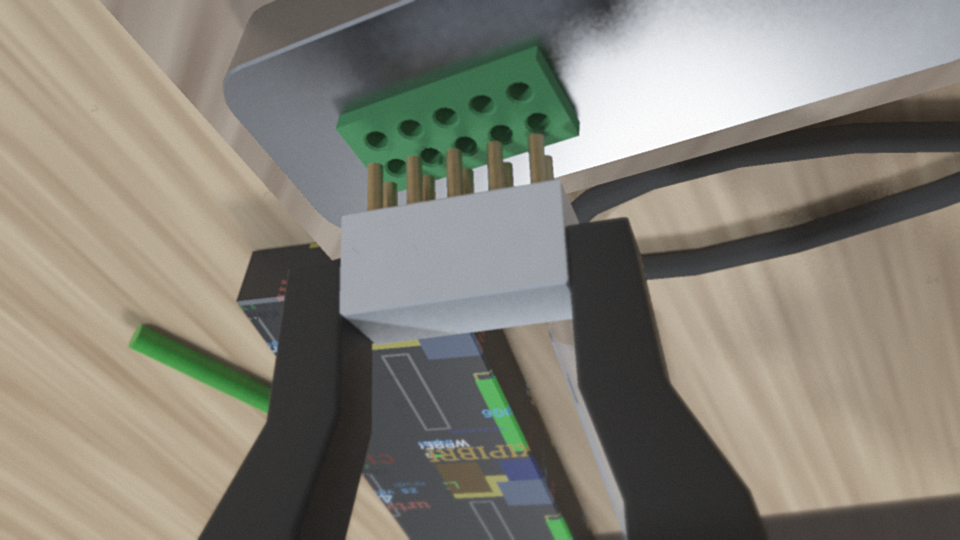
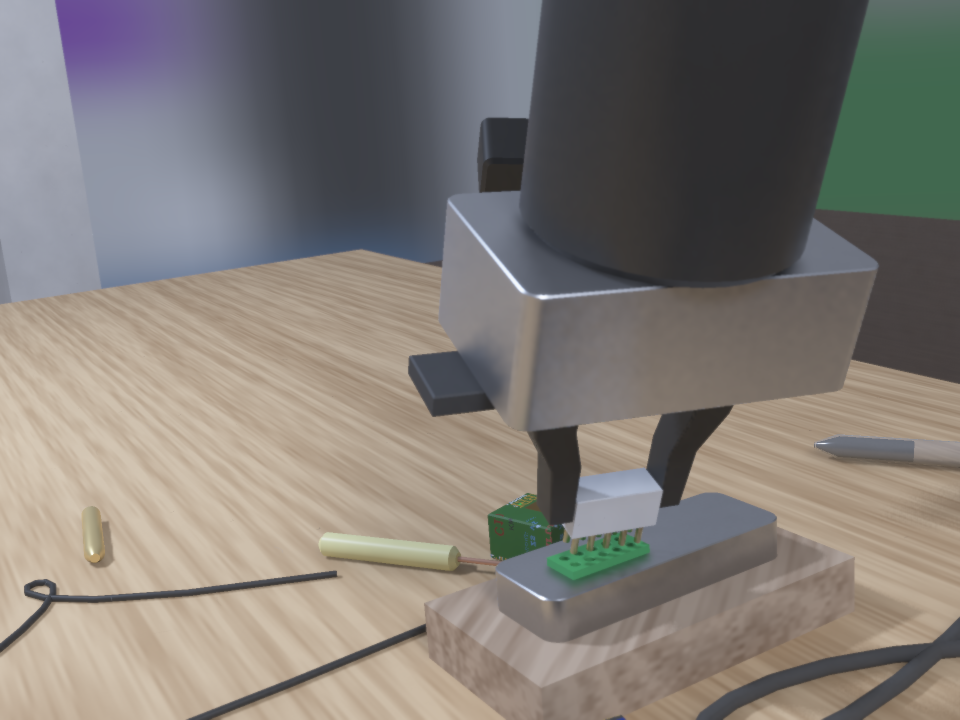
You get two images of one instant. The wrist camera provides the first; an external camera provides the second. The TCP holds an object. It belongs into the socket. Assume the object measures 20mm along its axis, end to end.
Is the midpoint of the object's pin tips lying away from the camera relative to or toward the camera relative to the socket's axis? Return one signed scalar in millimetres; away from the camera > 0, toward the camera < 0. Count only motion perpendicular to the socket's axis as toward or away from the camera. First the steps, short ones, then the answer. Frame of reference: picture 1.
Picture 1: leading end at (460, 162), socket at (456, 132)
Picture 2: leading end at (601, 540), socket at (598, 551)
Let g be the gap along the axis, d the offset away from picture 1's camera, and s the offset to the right in picture 1
s ≈ 1.1 mm
In picture 1 it looks 3.5 mm out along the axis: 0.68 g + 0.74 d = 3.5
In picture 2 it looks 2.9 mm out along the axis: 0.91 g - 0.41 d + 0.01 s = 2.9
Solving: g = 3.8 mm, d = 1.3 mm
Final answer: 1.3
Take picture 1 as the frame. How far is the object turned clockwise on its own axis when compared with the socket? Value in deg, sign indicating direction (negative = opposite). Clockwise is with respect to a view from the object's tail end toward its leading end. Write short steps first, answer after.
Across its leading end, its midline runs from (375, 177) to (548, 147)
Matched to the socket, that would run from (384, 185) to (541, 137)
So it's rolled about 12° clockwise
Final answer: 12
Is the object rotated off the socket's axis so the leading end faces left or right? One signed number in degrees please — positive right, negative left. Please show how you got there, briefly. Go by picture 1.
Leading end at (460, 162)
20 mm back along its center line: (465, 313)
If it were straight, that would be at (438, 287)
The difference has a component of 31.2 px right
At about 8.84 px/mm, that's 31.2 / 8.84 = 3.5 mm
Its tail end leans asin(3.5 / 20) = 10° that way, so its leading end points left
Final answer: -10
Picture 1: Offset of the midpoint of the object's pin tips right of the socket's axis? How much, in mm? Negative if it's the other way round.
1.1
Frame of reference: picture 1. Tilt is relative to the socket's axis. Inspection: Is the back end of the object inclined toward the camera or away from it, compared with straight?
The back end is inclined 15° away from the camera.
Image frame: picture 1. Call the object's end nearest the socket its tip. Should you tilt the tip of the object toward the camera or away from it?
away
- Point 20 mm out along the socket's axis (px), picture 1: (434, 252)
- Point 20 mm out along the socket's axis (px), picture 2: (595, 486)
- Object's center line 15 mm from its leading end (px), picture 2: (609, 499)
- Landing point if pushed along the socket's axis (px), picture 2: (602, 552)
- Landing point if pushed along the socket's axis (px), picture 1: (463, 141)
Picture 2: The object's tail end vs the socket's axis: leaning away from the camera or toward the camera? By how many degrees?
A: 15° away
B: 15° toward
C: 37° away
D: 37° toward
B
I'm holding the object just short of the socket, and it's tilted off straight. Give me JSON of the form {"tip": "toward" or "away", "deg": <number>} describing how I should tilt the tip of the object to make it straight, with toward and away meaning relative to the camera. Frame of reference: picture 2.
{"tip": "toward", "deg": 15}
